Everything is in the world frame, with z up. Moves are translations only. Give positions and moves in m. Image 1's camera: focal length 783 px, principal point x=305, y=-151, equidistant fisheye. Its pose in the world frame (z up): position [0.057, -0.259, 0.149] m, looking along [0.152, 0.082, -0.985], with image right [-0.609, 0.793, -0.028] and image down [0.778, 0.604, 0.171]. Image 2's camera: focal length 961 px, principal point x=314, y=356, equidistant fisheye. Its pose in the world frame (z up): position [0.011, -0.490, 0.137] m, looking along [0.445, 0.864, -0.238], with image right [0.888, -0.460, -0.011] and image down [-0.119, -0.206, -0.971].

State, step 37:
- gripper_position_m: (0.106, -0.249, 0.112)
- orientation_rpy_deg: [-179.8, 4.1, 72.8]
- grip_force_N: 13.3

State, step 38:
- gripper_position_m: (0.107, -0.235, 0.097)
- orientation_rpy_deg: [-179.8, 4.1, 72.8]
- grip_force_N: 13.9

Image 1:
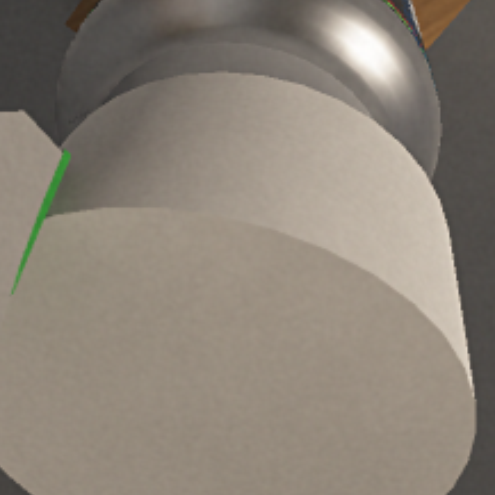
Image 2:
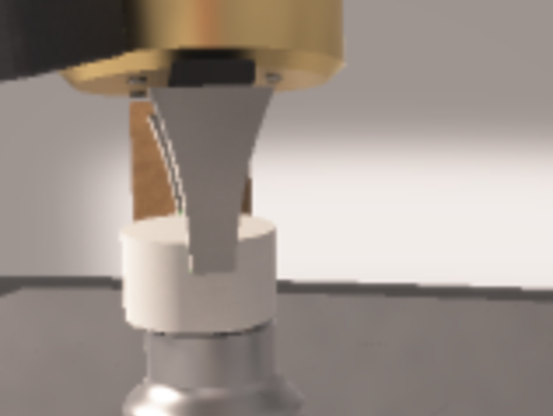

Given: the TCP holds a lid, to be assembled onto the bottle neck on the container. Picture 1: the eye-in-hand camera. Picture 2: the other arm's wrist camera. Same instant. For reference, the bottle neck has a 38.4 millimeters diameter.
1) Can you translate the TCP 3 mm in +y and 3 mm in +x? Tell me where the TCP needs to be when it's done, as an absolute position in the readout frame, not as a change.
(0.110, -0.232, 0.097)
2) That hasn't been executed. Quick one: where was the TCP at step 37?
(0.106, -0.249, 0.112)
